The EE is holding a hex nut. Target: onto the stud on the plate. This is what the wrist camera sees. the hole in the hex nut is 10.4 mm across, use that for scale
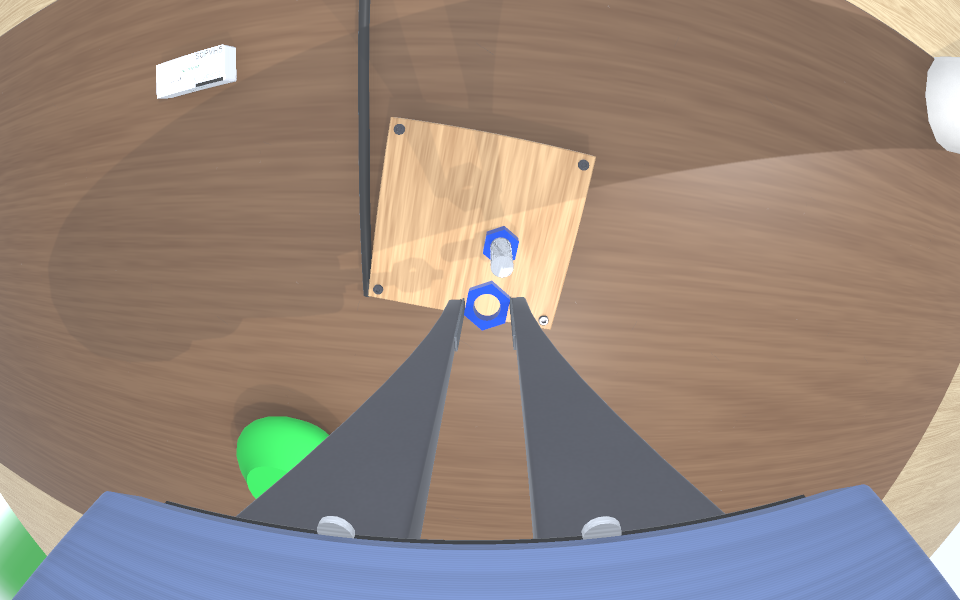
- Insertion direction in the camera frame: [0.03, -0.39, 0.92]
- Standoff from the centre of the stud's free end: 14.6 mm
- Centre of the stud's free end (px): [502, 267]

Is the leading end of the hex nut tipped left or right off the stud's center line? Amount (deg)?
0°
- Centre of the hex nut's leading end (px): [487, 302]
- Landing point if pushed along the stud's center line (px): [487, 289]
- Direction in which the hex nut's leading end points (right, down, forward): [0.04, -0.20, 0.98]
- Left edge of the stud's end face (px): [490, 267]

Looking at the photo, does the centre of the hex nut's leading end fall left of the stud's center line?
Yes

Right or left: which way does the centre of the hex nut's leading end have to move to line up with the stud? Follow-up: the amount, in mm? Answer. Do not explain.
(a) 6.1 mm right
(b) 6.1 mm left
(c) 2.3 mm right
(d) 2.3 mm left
a

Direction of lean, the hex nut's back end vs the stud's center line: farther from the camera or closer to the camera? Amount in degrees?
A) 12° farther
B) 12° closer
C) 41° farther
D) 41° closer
B

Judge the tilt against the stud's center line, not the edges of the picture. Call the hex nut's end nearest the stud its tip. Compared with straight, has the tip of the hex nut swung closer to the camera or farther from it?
farther

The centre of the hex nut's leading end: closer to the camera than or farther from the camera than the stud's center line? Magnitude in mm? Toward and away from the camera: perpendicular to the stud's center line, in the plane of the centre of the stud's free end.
Farther, 10.0 mm
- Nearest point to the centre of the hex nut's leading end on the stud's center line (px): [502, 279]
